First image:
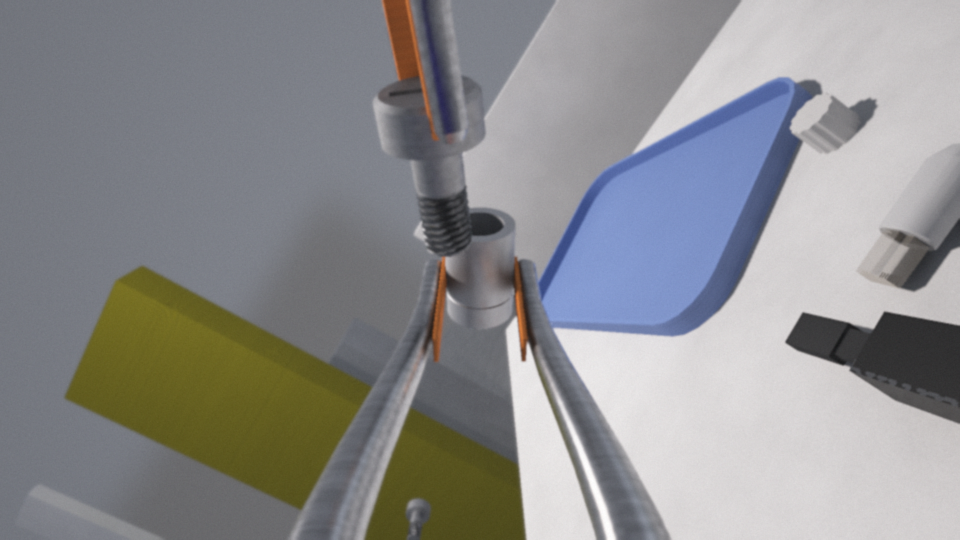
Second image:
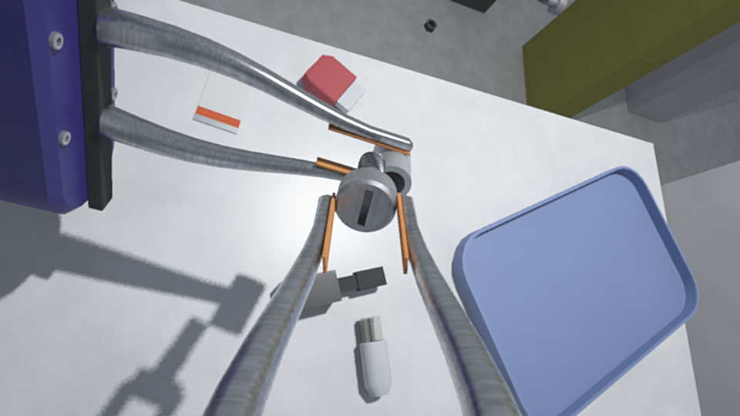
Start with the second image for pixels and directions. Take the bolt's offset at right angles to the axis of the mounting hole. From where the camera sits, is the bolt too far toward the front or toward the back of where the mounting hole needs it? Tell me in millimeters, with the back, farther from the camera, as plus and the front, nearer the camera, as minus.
-9 mm
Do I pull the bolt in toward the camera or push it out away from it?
Push it out away from the camera, 9 mm.
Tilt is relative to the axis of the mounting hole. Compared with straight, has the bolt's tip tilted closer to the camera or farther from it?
Farther from the camera.
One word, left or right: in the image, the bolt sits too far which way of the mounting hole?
left
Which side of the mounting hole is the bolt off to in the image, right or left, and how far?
Left, 7 mm
